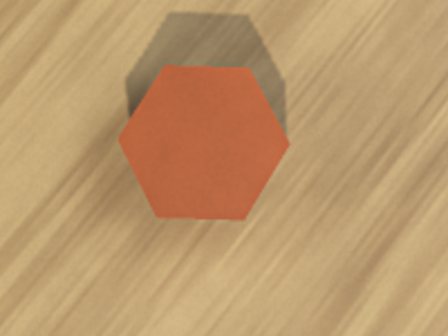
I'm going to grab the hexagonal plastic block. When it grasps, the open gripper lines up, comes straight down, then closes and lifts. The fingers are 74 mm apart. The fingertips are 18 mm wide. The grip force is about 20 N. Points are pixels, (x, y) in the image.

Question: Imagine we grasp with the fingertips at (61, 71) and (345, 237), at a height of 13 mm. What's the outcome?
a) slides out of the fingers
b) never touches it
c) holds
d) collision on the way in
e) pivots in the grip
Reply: c
